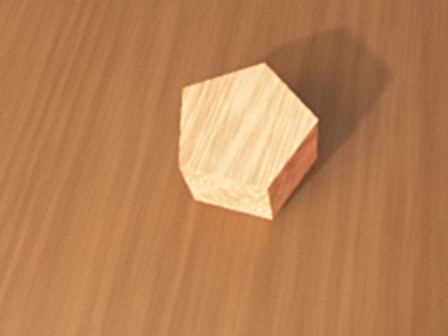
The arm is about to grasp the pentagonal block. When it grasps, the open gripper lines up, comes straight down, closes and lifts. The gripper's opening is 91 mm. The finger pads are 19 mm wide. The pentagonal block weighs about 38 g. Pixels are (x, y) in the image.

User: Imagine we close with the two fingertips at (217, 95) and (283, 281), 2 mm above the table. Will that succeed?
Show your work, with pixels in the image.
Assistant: Way in: clear.
The fingers overlap it by 30 mm from their tips.
Width at the pads: 51 mm
Once gripped, the pads press on it head-on.
Weight: about 38 g
Center of mass: (246, 143), 4 mm horizontally from the middle of where it's gripped
The pads can hold that.
Answer: Yes
